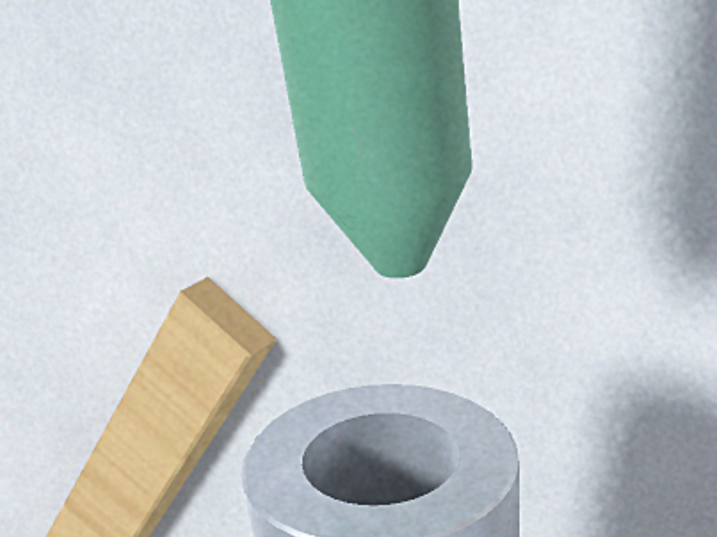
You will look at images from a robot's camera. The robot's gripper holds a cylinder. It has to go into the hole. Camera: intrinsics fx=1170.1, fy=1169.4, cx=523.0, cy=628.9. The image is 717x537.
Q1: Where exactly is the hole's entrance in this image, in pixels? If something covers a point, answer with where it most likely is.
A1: (380, 457)

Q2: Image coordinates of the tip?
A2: (401, 265)

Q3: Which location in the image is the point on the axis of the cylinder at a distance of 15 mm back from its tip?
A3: (379, 108)

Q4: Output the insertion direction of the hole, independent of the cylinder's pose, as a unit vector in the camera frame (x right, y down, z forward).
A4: [0.00, 0.72, 0.70]

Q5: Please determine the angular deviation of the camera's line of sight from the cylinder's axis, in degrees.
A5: 63

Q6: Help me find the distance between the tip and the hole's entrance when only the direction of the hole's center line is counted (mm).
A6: 16

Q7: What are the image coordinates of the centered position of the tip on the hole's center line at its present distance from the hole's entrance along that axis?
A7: (366, 315)

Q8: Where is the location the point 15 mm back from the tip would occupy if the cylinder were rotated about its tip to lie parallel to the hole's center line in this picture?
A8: (388, 108)

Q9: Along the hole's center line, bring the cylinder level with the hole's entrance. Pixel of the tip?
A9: (411, 403)

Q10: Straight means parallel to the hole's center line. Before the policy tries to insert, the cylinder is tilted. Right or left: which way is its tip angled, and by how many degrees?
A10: Right, 3 degrees

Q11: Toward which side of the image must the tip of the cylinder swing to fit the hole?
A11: Left

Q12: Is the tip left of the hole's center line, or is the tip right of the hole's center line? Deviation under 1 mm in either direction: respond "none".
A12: Right

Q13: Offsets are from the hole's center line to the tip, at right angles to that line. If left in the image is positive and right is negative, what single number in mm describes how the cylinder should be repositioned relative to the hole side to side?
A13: +4 mm

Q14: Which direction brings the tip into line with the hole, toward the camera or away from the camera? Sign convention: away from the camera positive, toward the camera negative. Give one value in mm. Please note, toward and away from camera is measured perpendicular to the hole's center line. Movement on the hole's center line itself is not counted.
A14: -9

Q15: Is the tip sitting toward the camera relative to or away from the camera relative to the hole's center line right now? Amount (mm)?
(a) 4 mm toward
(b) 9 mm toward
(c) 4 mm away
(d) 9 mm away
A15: d
